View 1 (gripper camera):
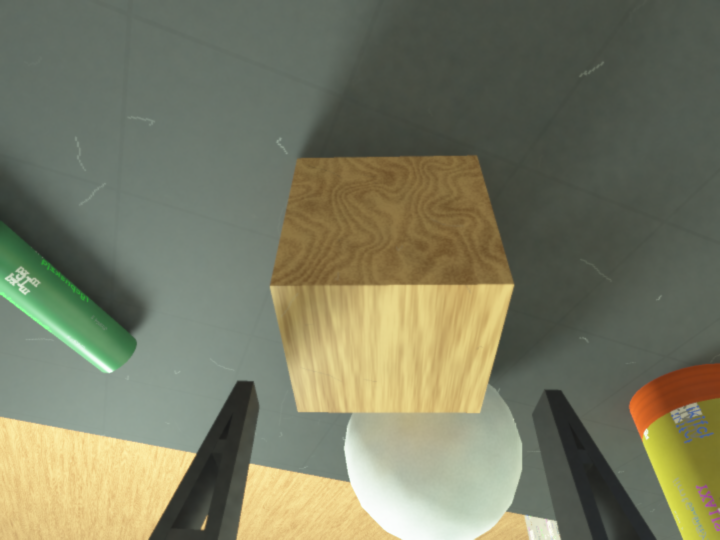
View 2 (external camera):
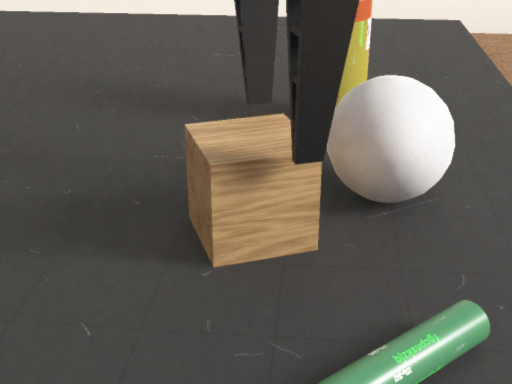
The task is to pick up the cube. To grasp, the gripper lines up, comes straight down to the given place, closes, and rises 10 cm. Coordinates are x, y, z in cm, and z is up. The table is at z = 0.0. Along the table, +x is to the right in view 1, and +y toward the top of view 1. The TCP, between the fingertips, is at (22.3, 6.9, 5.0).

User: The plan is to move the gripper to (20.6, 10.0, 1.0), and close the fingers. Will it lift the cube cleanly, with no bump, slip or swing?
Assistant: No.
